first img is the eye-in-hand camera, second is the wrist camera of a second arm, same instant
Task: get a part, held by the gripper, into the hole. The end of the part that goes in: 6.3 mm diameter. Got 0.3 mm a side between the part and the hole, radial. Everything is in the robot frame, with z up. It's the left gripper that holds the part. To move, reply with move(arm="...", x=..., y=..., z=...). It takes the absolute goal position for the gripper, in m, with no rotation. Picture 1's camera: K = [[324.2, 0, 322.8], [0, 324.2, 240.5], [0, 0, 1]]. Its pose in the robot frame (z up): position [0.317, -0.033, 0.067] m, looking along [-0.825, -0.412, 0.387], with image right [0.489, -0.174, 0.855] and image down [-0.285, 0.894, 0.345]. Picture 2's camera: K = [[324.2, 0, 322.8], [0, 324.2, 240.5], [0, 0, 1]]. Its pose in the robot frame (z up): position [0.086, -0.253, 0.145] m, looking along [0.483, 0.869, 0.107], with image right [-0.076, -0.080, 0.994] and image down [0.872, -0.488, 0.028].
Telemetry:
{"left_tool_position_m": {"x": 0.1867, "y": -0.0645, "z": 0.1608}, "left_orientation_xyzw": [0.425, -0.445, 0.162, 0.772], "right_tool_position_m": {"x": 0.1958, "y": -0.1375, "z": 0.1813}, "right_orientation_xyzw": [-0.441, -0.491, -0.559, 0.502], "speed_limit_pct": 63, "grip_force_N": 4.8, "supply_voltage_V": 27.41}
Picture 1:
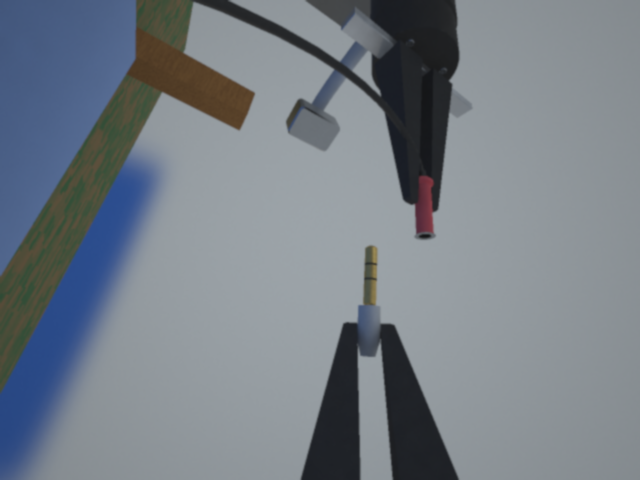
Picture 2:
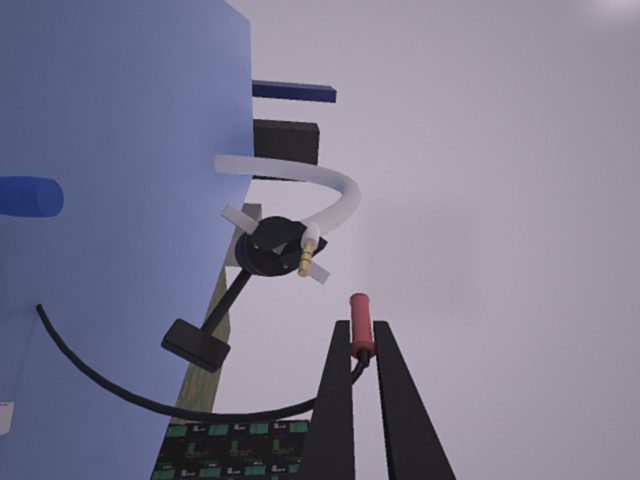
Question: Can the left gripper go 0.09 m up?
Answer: move(arm="left", x=0.1867, y=-0.0645, z=0.2508)
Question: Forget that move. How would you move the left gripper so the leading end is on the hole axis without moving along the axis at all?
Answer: move(arm="left", x=0.1927, y=-0.0687, z=0.1927)
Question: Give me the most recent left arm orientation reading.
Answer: [0.425, -0.445, 0.162, 0.772]
